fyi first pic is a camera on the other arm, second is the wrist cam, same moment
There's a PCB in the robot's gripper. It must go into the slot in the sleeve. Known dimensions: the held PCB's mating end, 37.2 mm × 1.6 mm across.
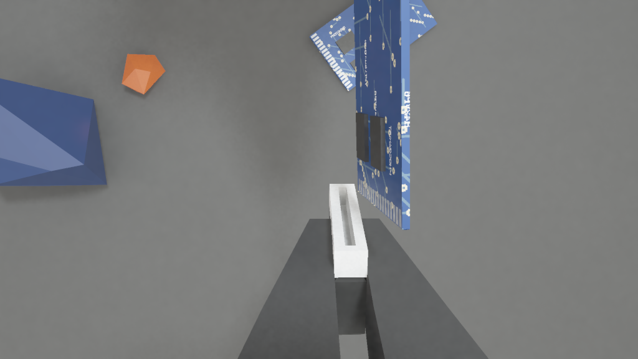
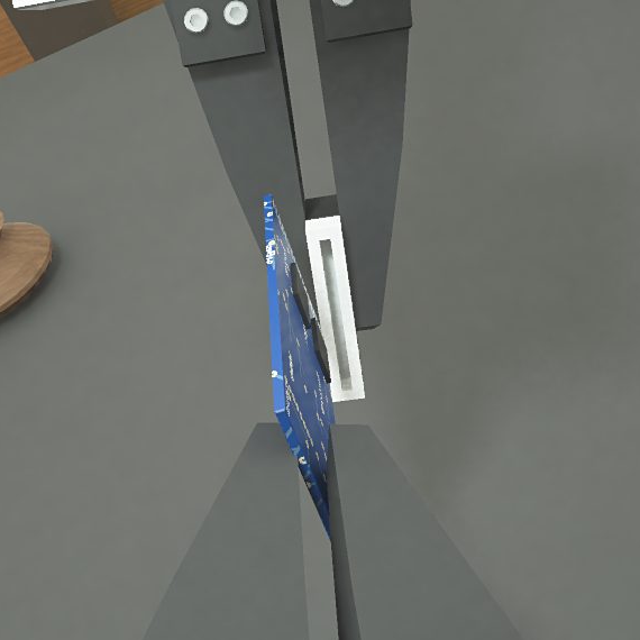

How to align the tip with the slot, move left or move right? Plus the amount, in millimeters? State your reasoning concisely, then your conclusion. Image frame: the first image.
Tip at [379, 208], slot at [345, 212]
Gap along the axis ≈ 8.3 mm
Pushed straight in, it lands at [378, 240]
Its miss has a component of 33.4 px right
Scale that way ≈ 3.96 px/mm
Offset = 33.4 / 3.96 = 8.4 mm
Answer: 8.4 mm left
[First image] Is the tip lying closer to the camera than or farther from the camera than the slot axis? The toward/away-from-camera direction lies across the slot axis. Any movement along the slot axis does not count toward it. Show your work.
The first image: tip at [379, 208], slot at [345, 212]
The second image: tip at [295, 269], slot at [336, 318]
Let g be the gap along the axis, d the offset away from the first image's camera, and s the offset to the right in the first image
s ≈ 8.5 mm
In the first image it looks 1.1 mm out along the axis: 0.91 g + 0.4 d - 0.01 s = 1.1
In the second image it looks -10.9 mm out along the axis: 0.43 g + 0.9 d - 0.03 s = -10.9
Solving: g = 8.2 mm, d = -15.8 mm
Answer: Closer
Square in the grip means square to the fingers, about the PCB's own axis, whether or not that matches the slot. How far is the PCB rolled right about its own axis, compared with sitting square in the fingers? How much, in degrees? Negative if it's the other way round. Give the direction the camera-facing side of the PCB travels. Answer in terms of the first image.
20
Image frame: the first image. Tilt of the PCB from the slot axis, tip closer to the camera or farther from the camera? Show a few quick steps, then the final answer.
If it were straight, the PCB would be seen about 67° from end-on
It's seen about 76° from end-on
Its rear end leans 76 - 67 = 9° farther from the camera, so its tip points closer to the camera
Answer: Closer
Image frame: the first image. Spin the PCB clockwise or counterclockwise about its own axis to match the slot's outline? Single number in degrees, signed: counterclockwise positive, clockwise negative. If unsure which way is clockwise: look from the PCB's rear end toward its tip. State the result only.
-9
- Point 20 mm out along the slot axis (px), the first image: [347, 140]
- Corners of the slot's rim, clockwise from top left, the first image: [338, 186], [346, 186], [355, 245], [345, 245]
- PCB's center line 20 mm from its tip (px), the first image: [378, 121]
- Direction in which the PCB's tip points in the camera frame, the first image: [0.04, 0.98, 0.19]
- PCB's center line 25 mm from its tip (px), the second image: [301, 338]
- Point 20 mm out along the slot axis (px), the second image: [339, 359]
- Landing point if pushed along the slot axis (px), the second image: [295, 255]
